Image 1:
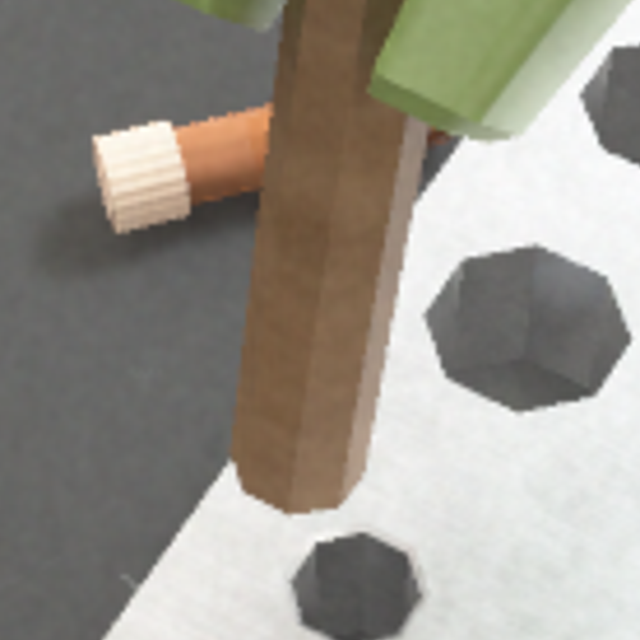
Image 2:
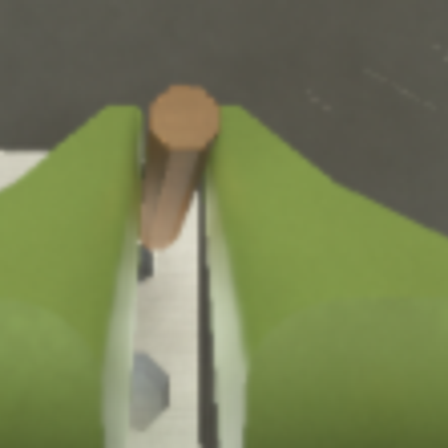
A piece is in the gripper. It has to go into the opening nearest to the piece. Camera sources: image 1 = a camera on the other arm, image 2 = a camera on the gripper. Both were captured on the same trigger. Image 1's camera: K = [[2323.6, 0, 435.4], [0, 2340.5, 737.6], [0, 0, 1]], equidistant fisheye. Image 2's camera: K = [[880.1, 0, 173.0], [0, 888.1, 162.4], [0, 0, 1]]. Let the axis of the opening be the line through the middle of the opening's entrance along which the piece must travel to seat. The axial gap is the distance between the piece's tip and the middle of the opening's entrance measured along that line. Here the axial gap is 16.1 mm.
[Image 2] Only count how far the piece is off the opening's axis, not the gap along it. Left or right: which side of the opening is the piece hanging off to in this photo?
right
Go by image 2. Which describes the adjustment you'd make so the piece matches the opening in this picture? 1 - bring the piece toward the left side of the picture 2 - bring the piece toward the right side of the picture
1
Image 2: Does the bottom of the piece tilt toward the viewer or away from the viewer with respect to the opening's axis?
Away
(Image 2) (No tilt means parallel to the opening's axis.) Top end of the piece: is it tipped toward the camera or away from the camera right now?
toward
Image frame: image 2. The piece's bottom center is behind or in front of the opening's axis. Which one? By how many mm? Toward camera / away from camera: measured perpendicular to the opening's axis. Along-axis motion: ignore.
2.1 mm behind
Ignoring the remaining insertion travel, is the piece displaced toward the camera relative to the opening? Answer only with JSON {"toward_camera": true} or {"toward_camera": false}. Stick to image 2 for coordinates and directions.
{"toward_camera": false}
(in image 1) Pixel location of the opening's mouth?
(355, 585)
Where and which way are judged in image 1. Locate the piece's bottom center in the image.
(296, 466)
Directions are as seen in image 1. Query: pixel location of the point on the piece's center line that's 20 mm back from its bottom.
(327, 265)
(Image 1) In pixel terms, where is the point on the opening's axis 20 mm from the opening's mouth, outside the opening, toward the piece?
(357, 445)
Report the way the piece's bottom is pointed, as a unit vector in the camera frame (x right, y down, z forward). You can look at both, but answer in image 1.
[-0.14, 0.57, 0.81]
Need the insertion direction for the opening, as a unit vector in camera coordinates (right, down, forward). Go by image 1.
[-0.04, 0.44, 0.90]
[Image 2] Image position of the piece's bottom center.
(157, 228)
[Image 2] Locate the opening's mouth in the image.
(134, 262)
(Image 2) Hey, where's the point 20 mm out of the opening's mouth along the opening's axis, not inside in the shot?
(138, 227)
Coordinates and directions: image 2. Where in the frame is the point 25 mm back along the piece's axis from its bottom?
(164, 200)
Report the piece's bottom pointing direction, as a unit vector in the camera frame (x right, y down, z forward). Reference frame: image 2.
[-0.07, 0.28, 0.96]
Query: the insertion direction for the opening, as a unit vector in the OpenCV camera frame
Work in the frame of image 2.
[-0.09, 0.46, 0.88]
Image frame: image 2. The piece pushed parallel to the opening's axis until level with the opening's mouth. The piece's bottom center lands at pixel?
(152, 256)
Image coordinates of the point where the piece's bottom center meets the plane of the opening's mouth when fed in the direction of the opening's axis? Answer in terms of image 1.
(300, 577)
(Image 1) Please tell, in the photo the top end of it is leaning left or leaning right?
right
